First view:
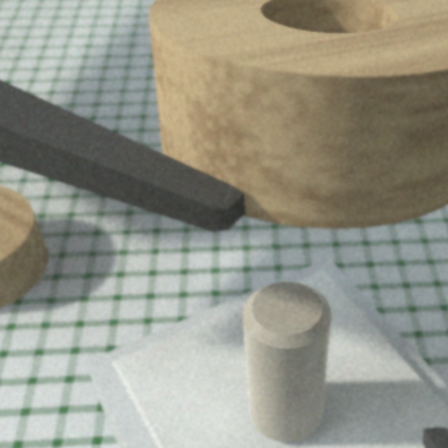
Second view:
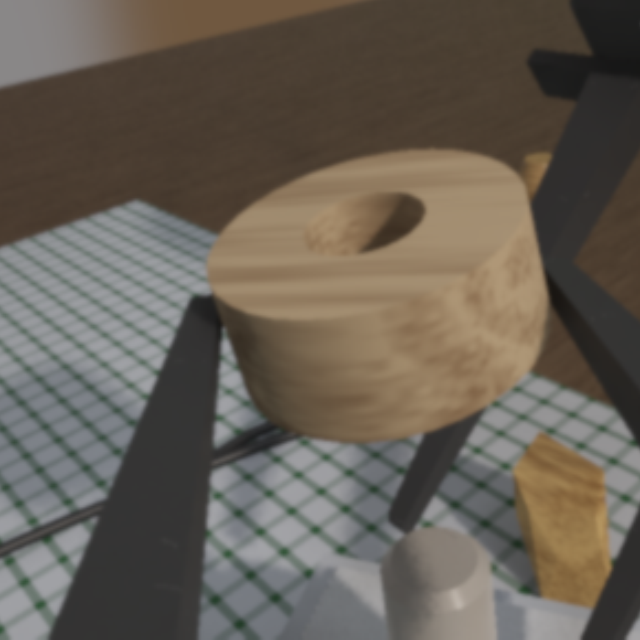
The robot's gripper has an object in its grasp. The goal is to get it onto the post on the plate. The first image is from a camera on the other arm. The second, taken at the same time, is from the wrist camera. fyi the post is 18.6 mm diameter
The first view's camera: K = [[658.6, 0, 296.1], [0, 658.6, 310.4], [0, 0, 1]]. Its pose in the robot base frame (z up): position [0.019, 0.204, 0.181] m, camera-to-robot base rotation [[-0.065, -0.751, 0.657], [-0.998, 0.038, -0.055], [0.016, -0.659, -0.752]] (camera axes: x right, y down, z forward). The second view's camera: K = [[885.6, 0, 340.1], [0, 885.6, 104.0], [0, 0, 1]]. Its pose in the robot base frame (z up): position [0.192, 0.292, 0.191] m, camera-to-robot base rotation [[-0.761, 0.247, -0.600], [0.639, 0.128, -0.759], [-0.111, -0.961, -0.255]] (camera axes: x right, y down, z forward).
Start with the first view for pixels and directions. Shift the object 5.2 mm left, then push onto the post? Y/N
No. Swing the object's rear end 9° to the near side, pivoting on its lower end. Then make that move, and slide it straight on.
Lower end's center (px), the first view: (320, 145)
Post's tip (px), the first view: (287, 307)
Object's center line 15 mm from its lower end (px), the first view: (326, 50)
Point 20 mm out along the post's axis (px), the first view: (287, 235)
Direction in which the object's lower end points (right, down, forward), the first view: [-0.04, 0.77, 0.64]
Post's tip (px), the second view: (434, 558)
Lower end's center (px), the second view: (394, 332)
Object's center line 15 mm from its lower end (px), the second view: (372, 252)
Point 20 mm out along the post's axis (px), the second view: (423, 455)
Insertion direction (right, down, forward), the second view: [0.11, 0.96, 0.25]
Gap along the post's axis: 40.0 mm
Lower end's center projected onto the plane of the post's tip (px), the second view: (416, 539)
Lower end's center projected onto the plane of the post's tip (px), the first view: (312, 309)
